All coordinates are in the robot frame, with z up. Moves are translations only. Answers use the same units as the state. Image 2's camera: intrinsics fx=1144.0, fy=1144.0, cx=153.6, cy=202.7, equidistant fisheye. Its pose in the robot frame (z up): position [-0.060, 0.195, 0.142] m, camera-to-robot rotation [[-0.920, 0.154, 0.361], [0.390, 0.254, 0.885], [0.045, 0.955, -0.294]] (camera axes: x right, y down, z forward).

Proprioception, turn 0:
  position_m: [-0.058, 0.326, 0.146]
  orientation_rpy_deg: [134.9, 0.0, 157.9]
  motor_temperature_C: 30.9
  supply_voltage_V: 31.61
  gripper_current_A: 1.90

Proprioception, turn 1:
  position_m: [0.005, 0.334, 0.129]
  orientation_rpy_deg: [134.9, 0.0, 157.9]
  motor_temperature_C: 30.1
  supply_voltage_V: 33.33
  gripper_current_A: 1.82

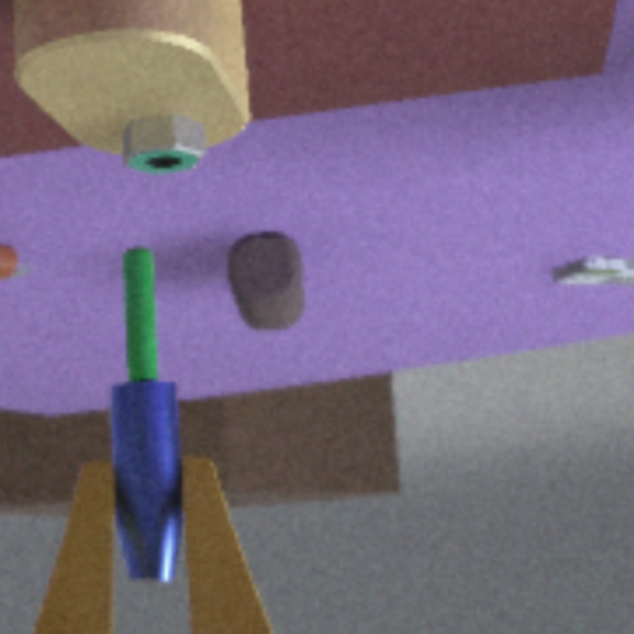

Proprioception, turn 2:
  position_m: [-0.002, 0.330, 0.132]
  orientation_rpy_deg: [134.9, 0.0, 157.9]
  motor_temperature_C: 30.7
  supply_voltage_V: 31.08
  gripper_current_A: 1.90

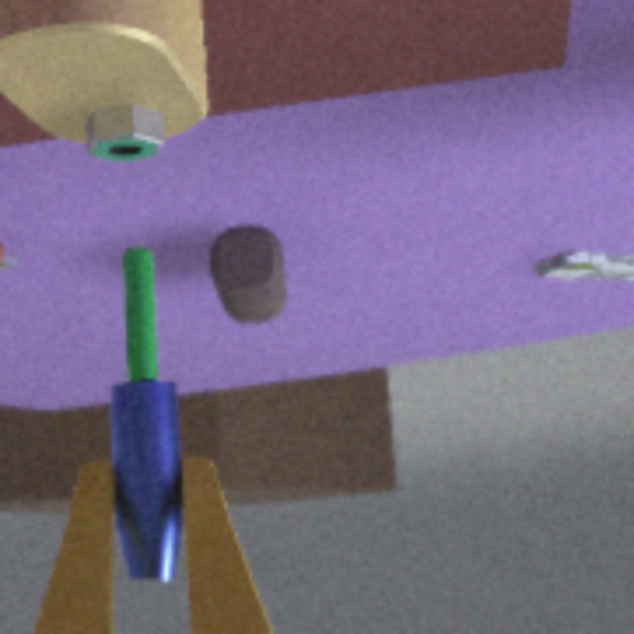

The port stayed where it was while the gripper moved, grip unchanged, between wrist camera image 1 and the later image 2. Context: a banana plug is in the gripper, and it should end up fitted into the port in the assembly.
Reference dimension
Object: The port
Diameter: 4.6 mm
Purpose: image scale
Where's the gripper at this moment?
[-0.002, 0.330, 0.132]
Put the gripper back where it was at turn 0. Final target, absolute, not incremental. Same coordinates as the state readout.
[-0.058, 0.326, 0.146]
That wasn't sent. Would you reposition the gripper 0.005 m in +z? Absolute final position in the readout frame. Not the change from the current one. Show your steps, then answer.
Now at [-0.002, 0.330, 0.132]
Move by [0.000, 0.000, 0.005]
x: -0.002 + 0.000 = -0.002
y: 0.330 + 0.000 = 0.330
z: 0.132 + 0.005 = 0.137
Answer: [-0.002, 0.330, 0.137]
